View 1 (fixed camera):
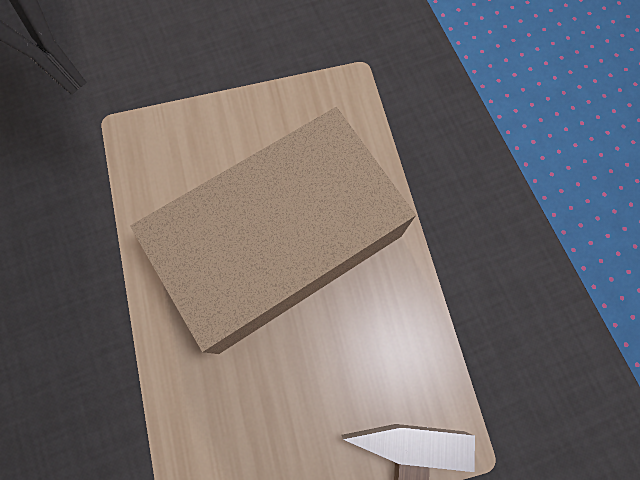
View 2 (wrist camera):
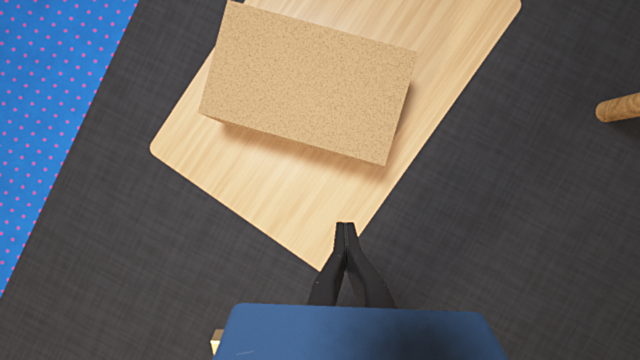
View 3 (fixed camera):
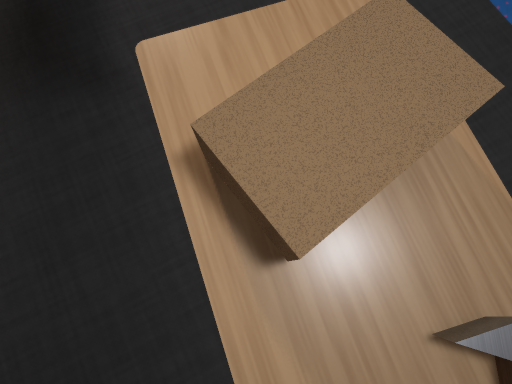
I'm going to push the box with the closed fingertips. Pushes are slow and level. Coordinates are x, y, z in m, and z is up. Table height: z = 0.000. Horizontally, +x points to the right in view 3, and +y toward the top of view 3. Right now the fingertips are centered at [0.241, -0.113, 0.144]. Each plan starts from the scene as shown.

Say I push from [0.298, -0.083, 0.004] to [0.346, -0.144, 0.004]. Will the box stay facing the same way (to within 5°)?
Yes

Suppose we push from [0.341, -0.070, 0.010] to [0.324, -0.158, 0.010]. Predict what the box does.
It slides, and turns counterclockwise by about 20° (seen from above).

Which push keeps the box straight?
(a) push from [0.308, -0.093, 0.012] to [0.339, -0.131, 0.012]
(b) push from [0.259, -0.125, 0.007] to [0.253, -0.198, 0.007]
(a)
